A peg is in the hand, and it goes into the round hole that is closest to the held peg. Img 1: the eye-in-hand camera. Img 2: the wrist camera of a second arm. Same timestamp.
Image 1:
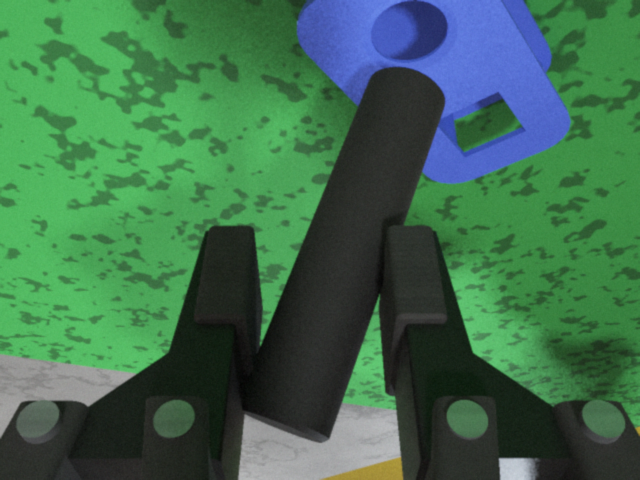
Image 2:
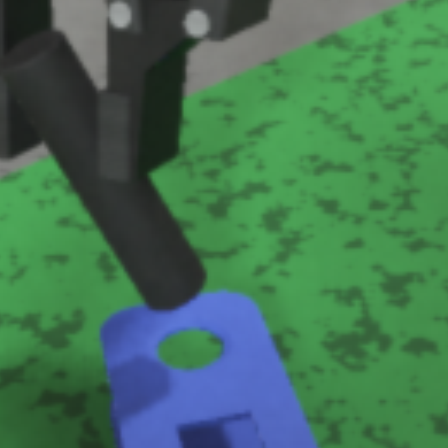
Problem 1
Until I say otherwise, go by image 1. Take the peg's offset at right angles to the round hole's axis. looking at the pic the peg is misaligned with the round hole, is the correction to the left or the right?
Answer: to the right
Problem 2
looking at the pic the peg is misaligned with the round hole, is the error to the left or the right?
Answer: to the left
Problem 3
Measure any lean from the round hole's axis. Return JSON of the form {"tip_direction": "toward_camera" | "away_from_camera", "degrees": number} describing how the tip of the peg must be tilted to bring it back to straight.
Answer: {"tip_direction": "away_from_camera", "degrees": 6}
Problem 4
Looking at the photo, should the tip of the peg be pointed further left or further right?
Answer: It should be pointed further left.
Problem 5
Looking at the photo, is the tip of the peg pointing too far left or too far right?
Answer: It's pointing too far right.
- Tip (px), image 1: [407, 91]
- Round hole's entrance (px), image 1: [409, 35]
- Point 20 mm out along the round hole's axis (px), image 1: [418, 112]
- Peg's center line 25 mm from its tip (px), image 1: [362, 209]
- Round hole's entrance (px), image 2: [190, 344]
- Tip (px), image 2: [178, 290]
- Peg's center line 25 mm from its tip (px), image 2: [121, 198]
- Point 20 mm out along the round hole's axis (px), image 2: [183, 266]
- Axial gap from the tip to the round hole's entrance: 14.1 mm
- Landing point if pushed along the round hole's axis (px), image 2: [183, 345]
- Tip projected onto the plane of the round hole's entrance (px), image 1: [402, 38]
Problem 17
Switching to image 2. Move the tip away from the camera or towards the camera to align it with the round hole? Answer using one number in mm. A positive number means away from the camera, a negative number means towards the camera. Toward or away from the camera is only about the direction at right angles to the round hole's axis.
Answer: -0.1
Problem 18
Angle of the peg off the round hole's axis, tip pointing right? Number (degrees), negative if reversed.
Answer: 23
